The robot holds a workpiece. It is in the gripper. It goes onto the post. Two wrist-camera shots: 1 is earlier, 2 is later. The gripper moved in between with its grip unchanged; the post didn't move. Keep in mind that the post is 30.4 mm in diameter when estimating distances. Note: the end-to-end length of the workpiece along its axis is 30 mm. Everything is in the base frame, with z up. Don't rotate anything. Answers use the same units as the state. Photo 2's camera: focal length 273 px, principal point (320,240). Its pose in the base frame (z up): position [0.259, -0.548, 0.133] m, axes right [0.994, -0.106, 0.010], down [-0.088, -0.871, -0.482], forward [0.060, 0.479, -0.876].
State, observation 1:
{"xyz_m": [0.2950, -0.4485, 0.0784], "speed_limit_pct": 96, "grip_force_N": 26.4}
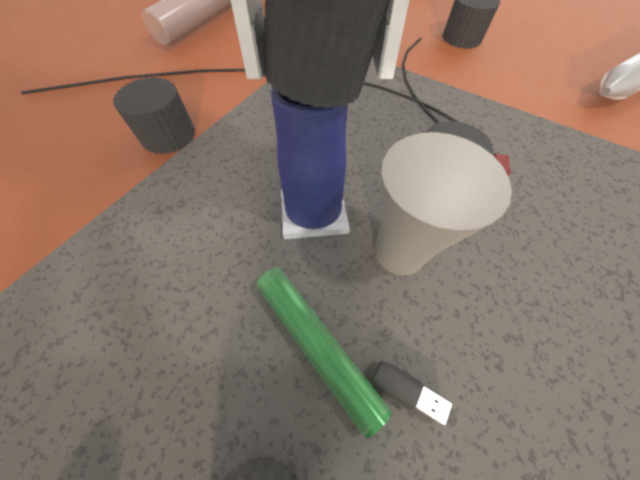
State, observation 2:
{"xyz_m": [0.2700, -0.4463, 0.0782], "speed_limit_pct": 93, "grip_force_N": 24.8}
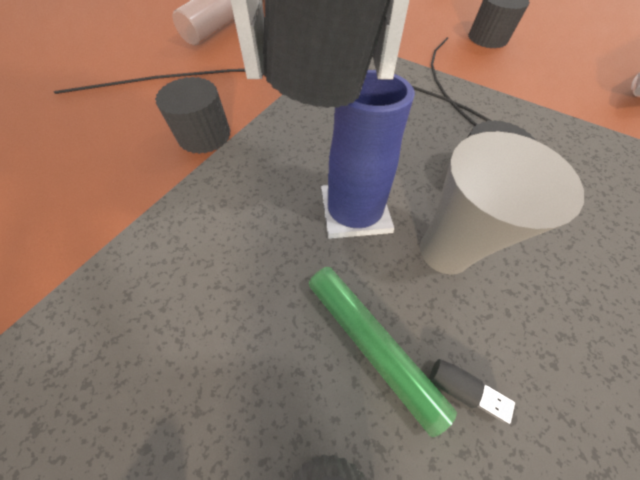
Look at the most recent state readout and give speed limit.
93%

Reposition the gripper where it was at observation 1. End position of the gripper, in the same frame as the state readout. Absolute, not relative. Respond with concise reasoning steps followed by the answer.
Now at [0.2700, -0.4463, 0.0782]
Move by [0.0250, -0.0022, 0.0002]
x: 0.2700 + 0.0250 = 0.2950
y: -0.4463 - 0.0022 = -0.4485
z: 0.0782 + 0.0002 = 0.0784
=> [0.2950, -0.4485, 0.0784]
